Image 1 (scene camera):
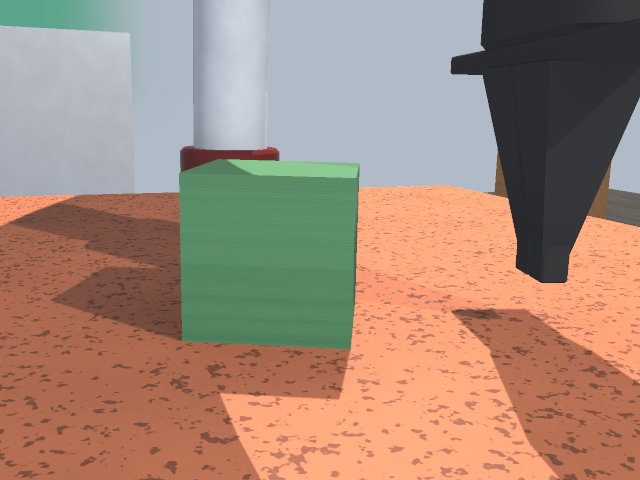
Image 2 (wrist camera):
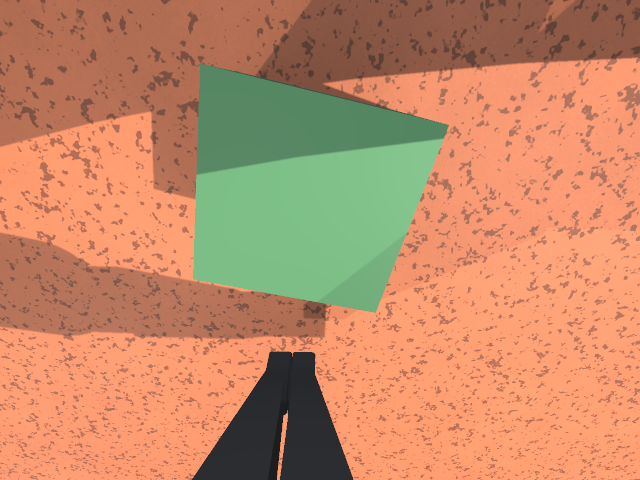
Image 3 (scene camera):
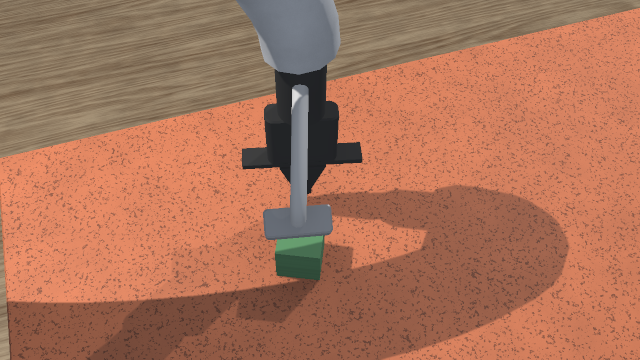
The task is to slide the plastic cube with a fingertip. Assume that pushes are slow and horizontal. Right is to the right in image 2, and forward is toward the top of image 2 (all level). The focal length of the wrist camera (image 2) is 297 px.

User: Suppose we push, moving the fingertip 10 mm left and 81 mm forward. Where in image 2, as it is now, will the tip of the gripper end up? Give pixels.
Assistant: (244, 152)

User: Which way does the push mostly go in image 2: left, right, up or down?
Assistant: up

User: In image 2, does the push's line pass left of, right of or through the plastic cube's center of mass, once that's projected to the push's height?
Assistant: Left of it

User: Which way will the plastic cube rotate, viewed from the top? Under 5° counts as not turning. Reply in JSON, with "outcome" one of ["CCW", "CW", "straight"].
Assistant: {"outcome": "CW"}

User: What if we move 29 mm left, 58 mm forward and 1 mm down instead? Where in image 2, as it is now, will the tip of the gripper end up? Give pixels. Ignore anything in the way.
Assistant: (193, 225)
